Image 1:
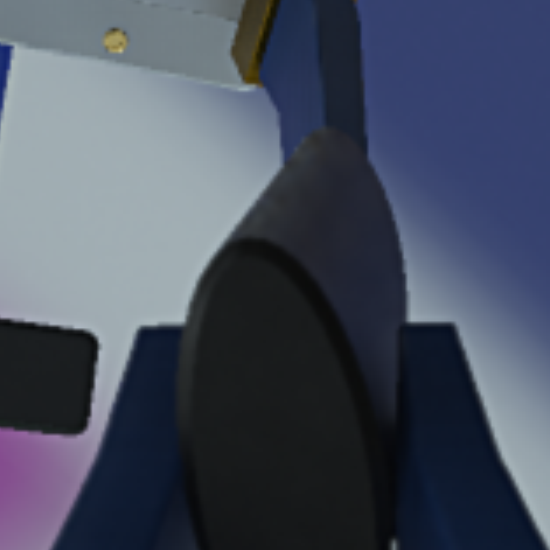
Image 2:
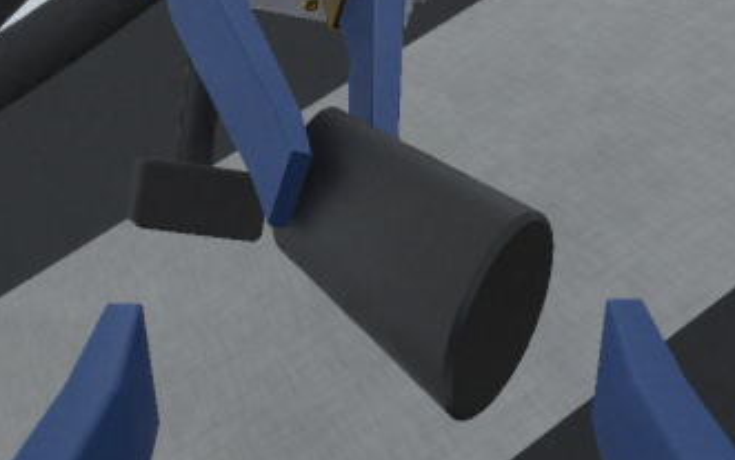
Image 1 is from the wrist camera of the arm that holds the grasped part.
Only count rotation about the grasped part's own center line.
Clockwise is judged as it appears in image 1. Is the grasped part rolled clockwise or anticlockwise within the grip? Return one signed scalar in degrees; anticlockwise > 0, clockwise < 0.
8.7
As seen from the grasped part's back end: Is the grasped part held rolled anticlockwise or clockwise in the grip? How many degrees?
8.7 degrees anticlockwise
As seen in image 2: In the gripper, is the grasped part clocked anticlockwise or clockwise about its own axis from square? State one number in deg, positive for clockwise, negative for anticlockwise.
8.7
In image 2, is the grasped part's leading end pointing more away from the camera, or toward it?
toward
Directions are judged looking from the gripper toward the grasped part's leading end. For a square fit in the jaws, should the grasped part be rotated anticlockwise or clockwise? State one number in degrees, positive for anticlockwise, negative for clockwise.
-8.7
